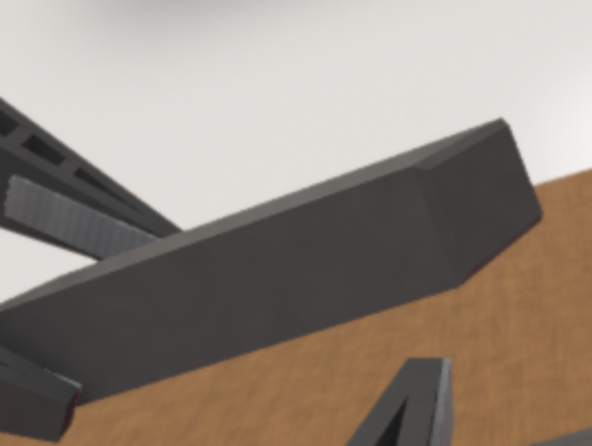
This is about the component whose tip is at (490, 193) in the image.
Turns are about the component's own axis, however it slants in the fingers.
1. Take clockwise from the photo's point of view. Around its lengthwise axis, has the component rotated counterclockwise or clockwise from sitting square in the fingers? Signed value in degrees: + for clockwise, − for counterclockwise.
+16

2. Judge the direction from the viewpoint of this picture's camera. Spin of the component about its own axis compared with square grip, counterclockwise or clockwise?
Clockwise

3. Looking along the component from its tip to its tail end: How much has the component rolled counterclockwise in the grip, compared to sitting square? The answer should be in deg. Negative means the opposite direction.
-16
